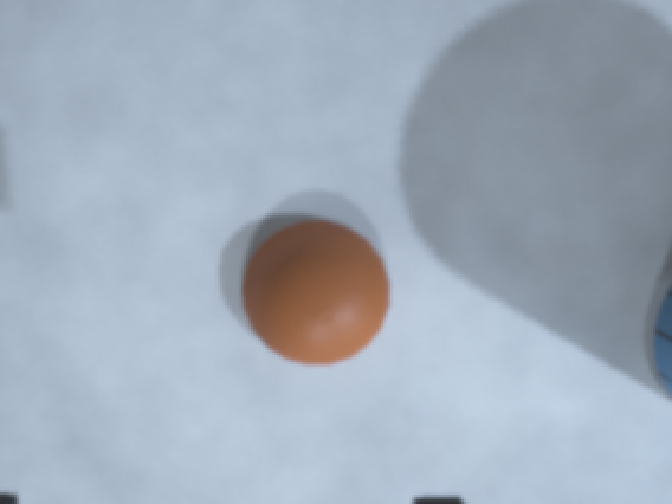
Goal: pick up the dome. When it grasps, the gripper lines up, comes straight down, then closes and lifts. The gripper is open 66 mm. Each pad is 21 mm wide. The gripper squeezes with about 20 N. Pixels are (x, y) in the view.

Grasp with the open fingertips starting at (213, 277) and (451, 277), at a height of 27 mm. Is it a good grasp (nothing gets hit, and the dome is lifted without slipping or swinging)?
No
